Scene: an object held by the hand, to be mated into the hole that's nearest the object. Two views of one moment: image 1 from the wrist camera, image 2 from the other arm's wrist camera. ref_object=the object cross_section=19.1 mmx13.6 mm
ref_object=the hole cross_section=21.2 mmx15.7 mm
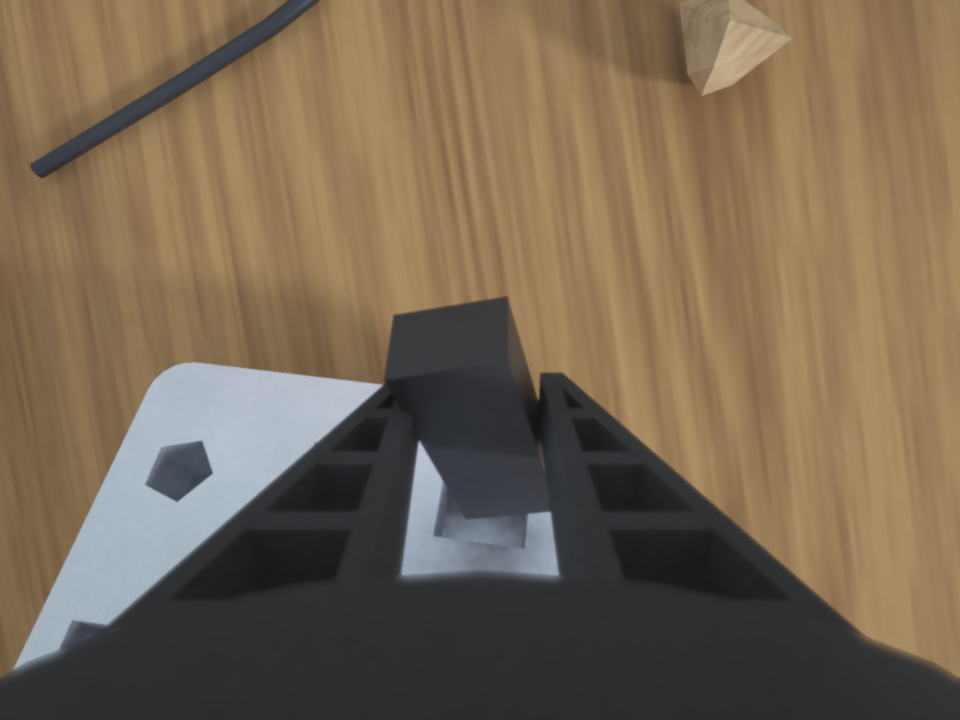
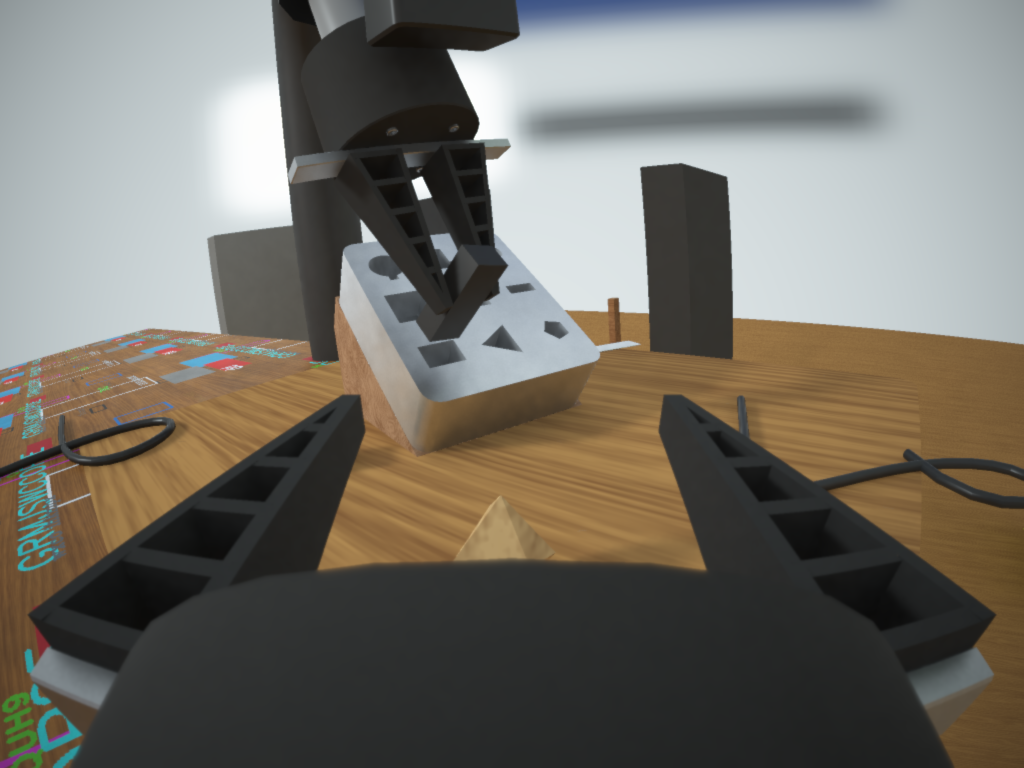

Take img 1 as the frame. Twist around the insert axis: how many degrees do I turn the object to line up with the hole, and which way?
8°, clockwise
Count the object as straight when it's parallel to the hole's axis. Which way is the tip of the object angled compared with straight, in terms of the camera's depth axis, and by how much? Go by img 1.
Toward the camera, 7°
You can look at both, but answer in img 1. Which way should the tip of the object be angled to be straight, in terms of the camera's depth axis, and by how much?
Away from the camera, 7°
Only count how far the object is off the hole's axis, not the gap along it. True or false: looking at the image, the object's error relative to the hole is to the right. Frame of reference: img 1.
True
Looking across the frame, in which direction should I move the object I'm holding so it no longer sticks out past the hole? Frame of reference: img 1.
To the left.
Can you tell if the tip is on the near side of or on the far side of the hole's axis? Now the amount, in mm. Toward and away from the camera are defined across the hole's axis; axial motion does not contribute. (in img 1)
Near side, 0.4 mm
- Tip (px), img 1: (510, 486)
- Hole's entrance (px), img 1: (483, 509)
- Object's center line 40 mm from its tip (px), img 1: (460, 369)
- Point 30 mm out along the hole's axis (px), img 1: (483, 459)
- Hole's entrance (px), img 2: (441, 353)
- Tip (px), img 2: (437, 330)
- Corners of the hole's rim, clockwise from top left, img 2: (417, 347), (453, 339), (466, 359), (429, 368)
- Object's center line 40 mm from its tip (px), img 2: (476, 268)
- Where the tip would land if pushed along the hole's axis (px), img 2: (431, 355)
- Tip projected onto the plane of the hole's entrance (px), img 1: (507, 512)
